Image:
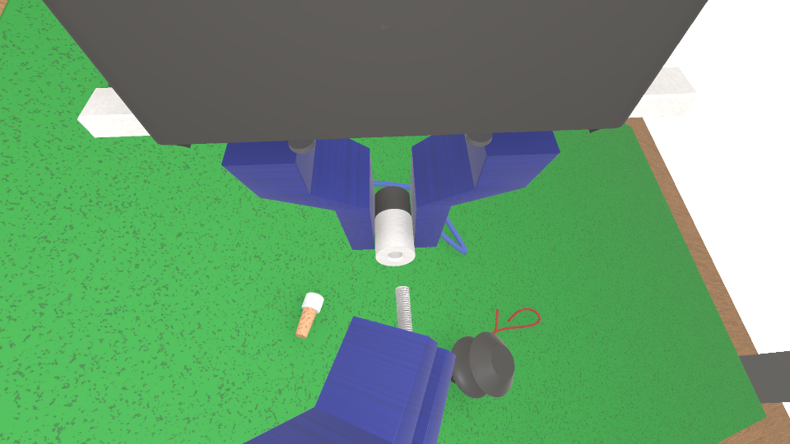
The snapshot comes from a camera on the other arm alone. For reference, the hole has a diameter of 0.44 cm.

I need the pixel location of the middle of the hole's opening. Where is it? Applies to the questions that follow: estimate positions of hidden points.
[395, 256]

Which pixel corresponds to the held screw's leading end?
[402, 288]

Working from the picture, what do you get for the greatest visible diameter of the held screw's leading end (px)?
14 px

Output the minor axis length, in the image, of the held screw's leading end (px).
6 px

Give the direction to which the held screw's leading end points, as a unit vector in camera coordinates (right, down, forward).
[-0.06, -0.83, 0.56]

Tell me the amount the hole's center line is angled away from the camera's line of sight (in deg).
60°

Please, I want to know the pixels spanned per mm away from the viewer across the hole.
1.6

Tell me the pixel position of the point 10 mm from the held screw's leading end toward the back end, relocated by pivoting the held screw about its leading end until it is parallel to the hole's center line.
[404, 322]

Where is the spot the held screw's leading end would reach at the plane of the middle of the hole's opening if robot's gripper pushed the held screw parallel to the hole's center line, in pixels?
[399, 253]

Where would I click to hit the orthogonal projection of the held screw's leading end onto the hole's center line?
[397, 291]

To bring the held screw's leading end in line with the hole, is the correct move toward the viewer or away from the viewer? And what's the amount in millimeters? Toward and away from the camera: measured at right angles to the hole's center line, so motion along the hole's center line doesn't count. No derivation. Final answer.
away, 1.9 mm

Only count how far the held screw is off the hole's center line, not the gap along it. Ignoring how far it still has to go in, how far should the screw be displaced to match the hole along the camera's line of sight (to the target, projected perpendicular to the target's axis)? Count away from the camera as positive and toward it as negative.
+1.9 mm

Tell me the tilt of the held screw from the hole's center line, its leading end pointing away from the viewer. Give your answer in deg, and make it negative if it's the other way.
-1

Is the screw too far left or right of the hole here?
right

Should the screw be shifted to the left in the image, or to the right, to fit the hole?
It should be shifted to the left.

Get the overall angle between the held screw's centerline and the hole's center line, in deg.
1°
